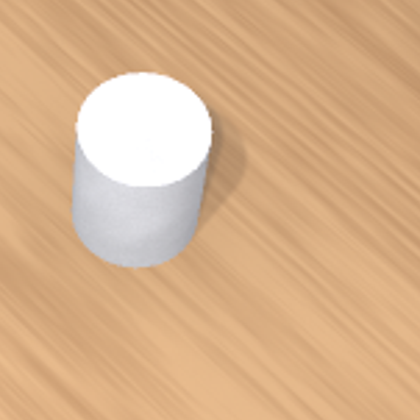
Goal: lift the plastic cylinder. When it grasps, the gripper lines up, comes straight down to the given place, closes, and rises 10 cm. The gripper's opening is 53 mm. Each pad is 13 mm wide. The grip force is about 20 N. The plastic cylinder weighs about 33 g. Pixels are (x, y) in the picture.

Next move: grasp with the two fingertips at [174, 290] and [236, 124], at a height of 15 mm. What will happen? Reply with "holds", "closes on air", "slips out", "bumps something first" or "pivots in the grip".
slips out
